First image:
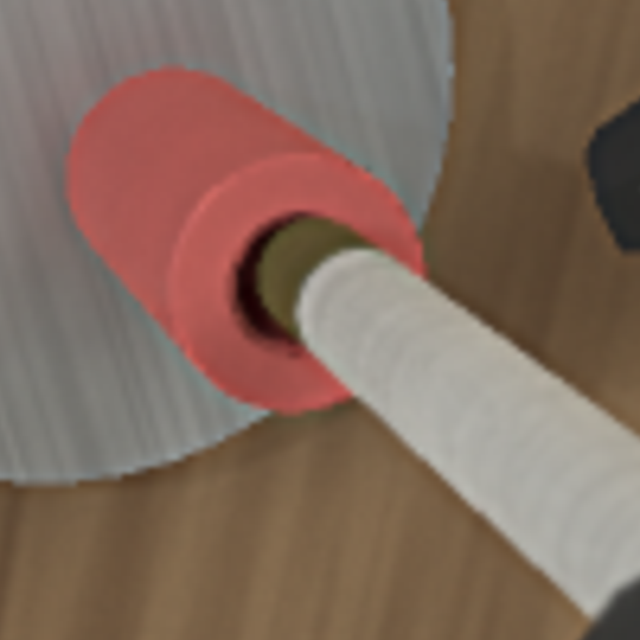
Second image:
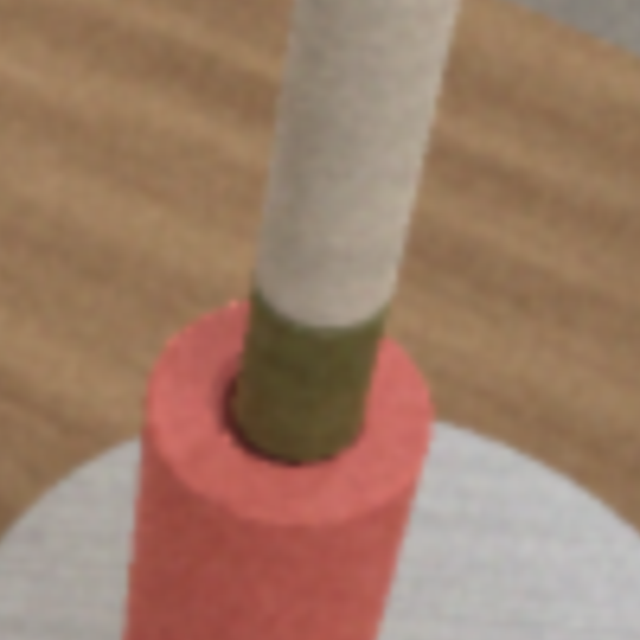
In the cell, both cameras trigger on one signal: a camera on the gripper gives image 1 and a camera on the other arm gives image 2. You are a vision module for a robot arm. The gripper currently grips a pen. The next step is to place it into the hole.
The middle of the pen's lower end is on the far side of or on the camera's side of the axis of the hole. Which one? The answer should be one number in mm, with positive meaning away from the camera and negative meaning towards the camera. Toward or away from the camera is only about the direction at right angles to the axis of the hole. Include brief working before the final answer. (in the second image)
The second image: leading end at (297, 417), hole at (289, 404)
The first image: leading end at (313, 272), hole at (299, 285)
Let g be the gap along the axis, d the offset away from the second image's camera, and s the offset to the right in the second image
s ≈ 0.7 mm
In the second image it looks -0.8 mm out along the axis: 0.62 g + 0.78 d = -0.8
In the first image it looks 0.2 mm out along the axis: 0.28 g - 0.6 d - 0.75 s = 0.2
Solving: g = 0.1 mm, d = -1.1 mm
Final answer: -1.1

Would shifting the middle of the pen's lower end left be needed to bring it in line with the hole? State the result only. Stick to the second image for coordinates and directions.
Yes
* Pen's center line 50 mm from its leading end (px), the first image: (505, 433)
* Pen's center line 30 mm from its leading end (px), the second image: (359, 87)
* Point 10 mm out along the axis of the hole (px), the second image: (306, 306)
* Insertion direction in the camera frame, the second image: [0.02, 0.60, 0.80]
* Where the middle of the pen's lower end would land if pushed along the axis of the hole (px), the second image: (297, 419)
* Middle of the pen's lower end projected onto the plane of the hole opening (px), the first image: (312, 272)

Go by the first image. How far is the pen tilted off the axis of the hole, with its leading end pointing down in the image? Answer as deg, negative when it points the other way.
0

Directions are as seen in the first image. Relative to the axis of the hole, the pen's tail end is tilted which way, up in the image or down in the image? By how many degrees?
0°
